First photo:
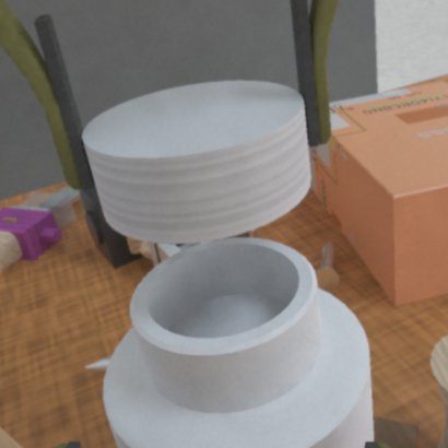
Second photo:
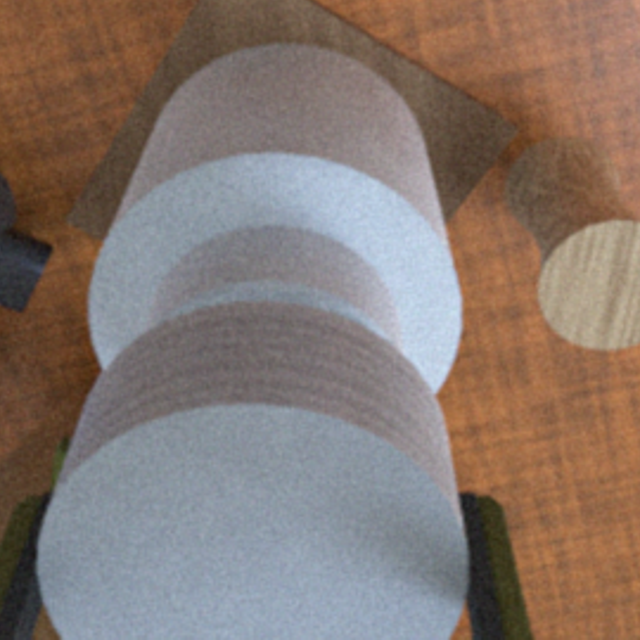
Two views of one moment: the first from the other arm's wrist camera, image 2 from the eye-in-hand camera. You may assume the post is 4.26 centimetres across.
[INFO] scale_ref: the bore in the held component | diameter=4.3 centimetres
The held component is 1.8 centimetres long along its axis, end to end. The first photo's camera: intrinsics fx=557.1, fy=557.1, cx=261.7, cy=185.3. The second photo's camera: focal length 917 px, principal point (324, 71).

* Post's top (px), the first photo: (222, 285)
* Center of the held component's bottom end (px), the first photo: (208, 188)
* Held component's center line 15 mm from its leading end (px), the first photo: (196, 126)
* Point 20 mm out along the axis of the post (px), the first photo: (208, 208)
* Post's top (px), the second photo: (268, 404)
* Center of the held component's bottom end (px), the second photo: (263, 455)
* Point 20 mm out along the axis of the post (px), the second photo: (259, 509)
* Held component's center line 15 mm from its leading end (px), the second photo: (255, 555)
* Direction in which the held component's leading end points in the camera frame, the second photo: [0.00, -0.34, 0.94]
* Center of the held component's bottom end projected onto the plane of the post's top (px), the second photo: (272, 354)
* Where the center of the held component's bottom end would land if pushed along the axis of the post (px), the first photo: (221, 263)
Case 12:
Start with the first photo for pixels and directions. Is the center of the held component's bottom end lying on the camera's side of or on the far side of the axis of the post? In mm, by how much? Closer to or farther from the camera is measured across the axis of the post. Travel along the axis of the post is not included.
Far side, 9.1 mm
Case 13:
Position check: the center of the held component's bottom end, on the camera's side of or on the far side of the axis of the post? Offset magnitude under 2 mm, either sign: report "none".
Far side
